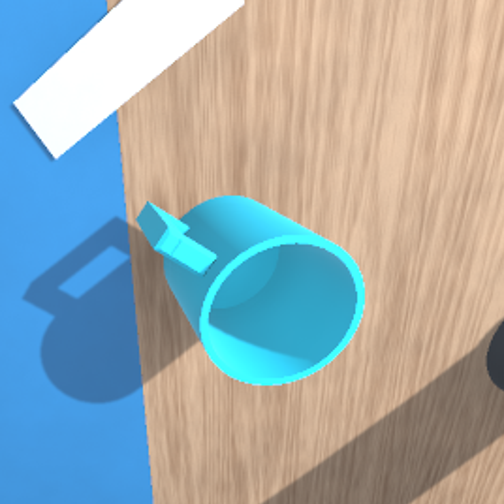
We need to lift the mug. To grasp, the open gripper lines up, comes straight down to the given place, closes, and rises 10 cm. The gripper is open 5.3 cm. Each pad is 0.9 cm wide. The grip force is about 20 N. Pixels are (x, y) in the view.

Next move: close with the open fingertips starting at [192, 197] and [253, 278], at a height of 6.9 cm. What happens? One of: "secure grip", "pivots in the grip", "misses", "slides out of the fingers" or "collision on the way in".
secure grip
